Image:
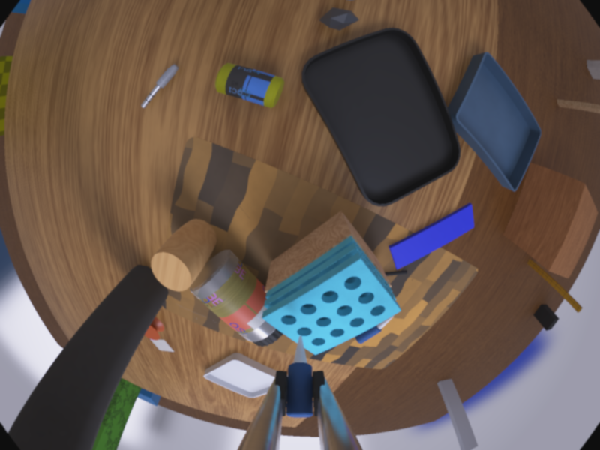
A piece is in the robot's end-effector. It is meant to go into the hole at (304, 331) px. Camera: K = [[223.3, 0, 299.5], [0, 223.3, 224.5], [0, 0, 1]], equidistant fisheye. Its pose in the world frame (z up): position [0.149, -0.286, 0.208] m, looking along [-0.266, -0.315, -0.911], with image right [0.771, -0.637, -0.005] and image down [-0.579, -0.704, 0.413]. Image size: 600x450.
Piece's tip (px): (300, 336)
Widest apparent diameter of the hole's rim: 15 px
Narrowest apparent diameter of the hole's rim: 9 px
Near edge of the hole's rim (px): (304, 327)
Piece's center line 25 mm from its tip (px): (300, 365)
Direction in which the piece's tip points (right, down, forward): [0.01, -0.53, 0.85]
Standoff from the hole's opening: 1.45 cm
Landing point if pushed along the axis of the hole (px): (300, 322)
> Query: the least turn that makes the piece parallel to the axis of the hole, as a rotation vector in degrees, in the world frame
[-6, 5, 0]
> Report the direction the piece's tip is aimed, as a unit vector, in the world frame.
[0.09, 0.10, -0.99]
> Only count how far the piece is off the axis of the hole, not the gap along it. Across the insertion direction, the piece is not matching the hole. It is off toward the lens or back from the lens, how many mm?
Toward the lens, 12.3 mm.
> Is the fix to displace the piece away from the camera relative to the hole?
Yes
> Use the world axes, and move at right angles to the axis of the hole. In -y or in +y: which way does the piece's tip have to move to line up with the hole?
-y
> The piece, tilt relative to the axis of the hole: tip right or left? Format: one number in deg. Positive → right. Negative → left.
0
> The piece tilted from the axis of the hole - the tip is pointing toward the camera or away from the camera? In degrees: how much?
8° toward
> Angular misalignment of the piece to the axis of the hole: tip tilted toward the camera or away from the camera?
Toward
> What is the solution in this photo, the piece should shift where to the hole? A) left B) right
B
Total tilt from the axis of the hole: 8°
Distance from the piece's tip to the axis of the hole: 1.28 cm
